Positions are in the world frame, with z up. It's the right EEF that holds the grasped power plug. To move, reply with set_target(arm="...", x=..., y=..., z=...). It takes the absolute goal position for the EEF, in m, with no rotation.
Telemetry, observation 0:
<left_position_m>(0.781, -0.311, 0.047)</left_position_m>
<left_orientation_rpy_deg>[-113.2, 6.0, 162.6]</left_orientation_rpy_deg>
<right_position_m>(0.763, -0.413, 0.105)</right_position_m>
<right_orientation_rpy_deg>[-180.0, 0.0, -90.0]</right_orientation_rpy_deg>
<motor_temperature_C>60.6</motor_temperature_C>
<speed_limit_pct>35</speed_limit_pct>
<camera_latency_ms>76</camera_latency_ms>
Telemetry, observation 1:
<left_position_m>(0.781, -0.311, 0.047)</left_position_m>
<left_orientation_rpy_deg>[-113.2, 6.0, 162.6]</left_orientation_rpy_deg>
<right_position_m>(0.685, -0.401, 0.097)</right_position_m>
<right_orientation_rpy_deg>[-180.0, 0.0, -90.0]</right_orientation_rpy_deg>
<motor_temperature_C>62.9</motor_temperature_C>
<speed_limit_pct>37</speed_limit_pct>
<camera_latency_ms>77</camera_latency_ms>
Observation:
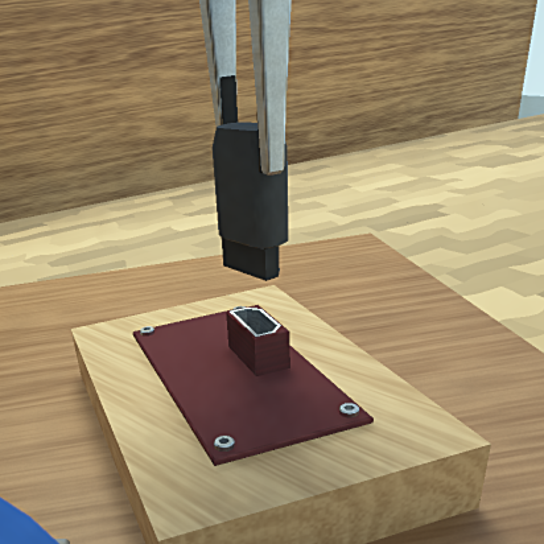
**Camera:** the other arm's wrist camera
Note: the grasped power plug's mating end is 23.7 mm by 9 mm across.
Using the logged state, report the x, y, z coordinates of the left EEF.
(0.781, -0.311, 0.047)

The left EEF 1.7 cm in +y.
set_target(arm="left", x=0.781, y=-0.294, z=0.047)

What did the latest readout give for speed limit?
37%

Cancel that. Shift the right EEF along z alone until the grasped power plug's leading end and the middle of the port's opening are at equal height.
set_target(arm="right", x=0.685, y=-0.401, z=0.077)
